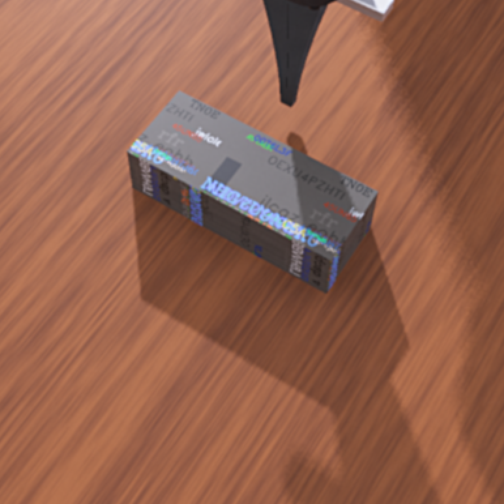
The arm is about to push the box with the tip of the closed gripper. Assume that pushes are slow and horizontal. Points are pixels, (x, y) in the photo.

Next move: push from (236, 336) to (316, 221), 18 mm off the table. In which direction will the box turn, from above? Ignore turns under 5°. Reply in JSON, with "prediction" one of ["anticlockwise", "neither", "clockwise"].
{"prediction": "anticlockwise"}
